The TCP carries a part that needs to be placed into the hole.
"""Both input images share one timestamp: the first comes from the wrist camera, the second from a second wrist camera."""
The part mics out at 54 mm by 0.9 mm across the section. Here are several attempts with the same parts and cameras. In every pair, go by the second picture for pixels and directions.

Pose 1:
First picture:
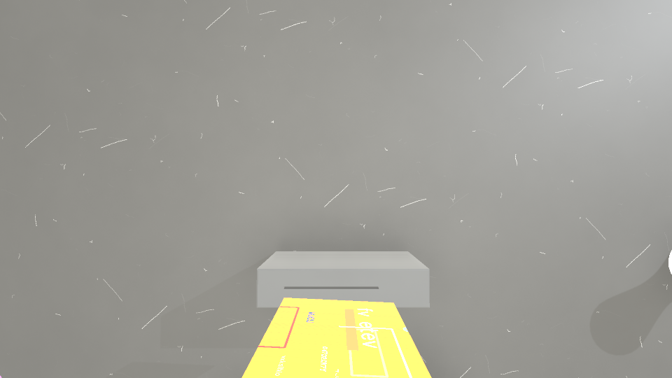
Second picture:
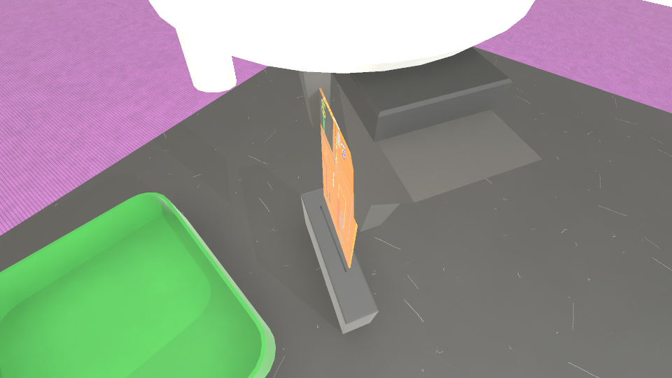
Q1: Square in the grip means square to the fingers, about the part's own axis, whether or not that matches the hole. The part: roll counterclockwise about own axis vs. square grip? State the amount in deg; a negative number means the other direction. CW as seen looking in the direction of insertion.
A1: -3
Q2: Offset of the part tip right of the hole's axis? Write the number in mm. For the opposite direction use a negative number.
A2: 2
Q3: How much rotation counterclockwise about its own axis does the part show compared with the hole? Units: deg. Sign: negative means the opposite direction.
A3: -3
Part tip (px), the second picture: [335, 228]
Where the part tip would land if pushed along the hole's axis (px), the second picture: [335, 241]

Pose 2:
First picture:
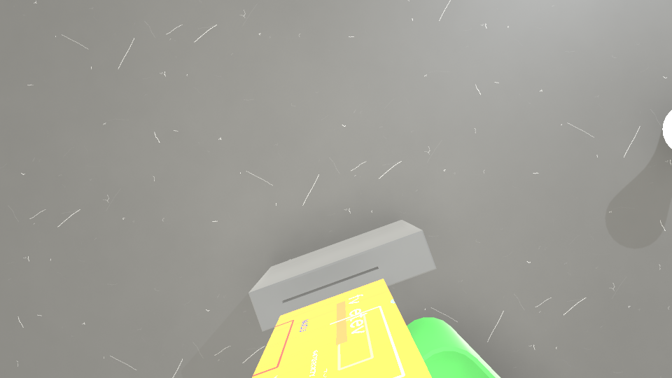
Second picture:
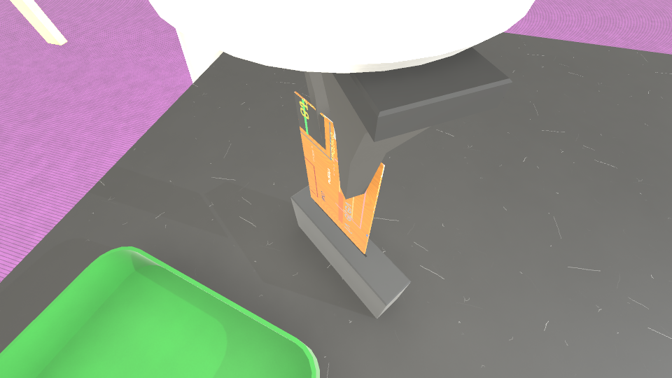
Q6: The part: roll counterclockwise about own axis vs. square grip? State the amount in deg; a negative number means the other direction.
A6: 20
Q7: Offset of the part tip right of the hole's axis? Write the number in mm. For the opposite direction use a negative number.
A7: -2
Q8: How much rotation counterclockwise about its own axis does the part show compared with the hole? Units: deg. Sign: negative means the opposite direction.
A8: 0
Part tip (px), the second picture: [336, 223]
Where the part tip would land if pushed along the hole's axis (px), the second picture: [336, 230]
